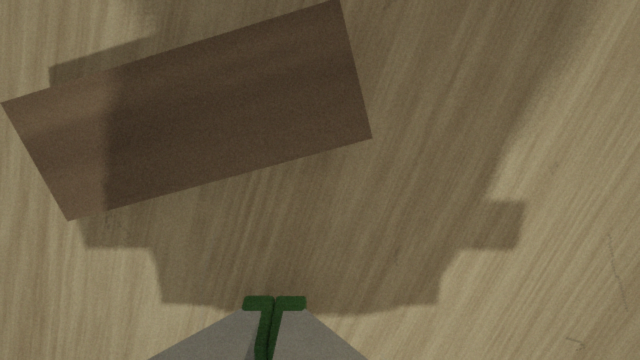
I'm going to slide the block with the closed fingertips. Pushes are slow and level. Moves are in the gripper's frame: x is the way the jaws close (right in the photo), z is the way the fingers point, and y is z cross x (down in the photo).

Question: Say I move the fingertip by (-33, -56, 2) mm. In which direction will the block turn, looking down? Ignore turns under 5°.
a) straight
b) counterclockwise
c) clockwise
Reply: c
